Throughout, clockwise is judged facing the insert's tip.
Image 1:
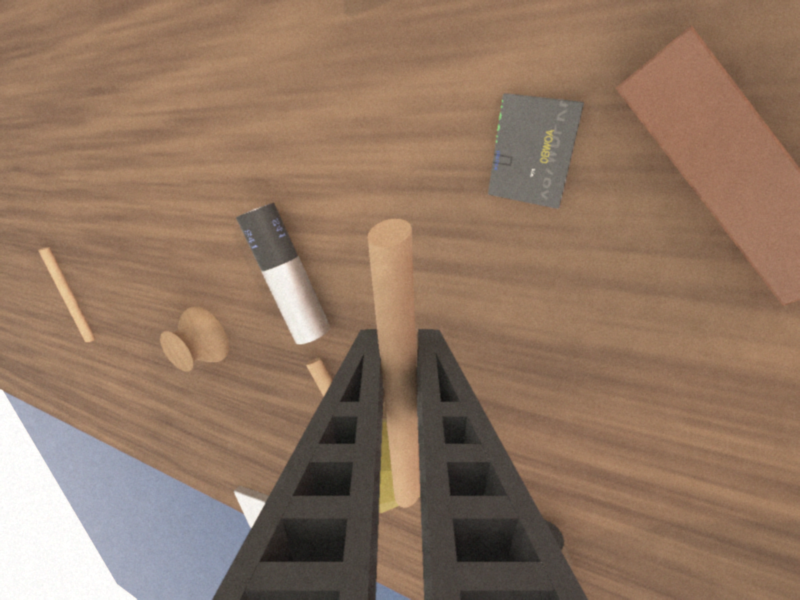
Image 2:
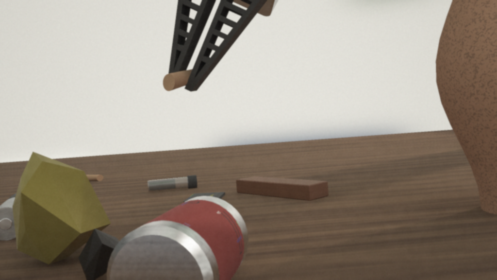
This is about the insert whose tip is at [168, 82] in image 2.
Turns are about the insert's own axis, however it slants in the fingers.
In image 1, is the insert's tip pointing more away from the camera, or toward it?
away

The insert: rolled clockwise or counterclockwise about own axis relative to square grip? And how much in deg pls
counterclockwise, 18 degrees

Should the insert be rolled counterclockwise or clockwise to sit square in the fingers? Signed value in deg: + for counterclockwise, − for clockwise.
-18
